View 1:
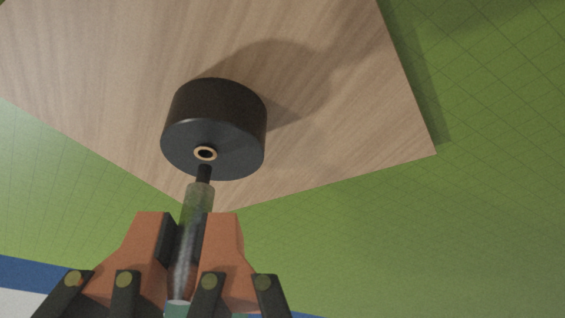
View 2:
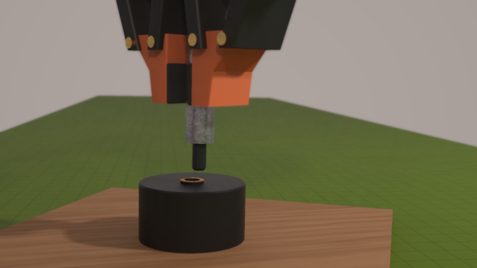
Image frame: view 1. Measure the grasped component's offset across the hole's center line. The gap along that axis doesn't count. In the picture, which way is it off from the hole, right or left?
right
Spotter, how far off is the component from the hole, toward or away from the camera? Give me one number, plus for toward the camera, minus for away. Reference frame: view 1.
-3 mm
